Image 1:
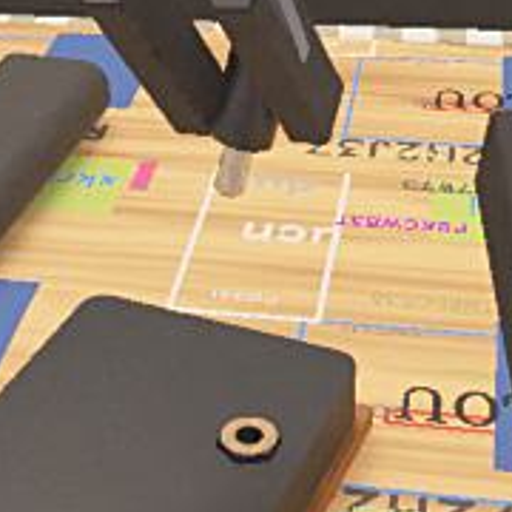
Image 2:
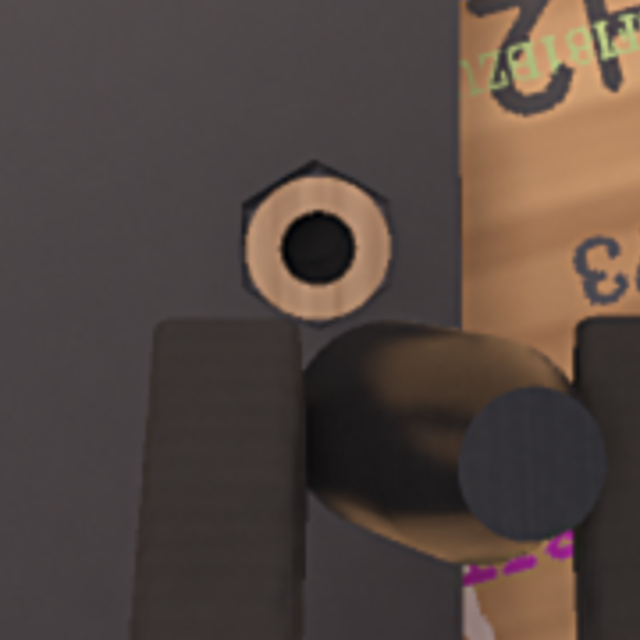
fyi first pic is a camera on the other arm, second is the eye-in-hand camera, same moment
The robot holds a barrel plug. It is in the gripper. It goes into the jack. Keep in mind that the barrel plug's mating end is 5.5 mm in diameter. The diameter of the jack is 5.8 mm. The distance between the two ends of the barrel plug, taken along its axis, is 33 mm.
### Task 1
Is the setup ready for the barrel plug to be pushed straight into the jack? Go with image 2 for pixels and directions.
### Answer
No. Tilt the barrel plug's tail end 12 deg left and 8 deg down in the image, pivoting on its tip. Shift the barrel plug 3.5 mm right. Then slide it straight in.
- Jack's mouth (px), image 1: [249, 435]
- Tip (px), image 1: [227, 192]
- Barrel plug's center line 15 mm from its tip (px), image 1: [247, 116]
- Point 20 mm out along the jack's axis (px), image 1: [247, 352]
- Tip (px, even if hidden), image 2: [331, 409]
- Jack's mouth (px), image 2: [318, 248]
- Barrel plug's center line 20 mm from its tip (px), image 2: [442, 439]
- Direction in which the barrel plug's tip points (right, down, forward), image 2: [-0.33, -0.12, 0.94]
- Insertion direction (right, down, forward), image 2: [-0.13, -0.27, 0.95]
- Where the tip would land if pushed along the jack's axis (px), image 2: [271, 246]
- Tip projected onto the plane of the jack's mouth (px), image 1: [233, 430]

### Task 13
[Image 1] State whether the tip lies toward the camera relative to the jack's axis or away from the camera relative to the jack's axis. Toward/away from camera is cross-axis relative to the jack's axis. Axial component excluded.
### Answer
Away

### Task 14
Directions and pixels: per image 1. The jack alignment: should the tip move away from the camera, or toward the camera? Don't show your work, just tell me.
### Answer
Toward
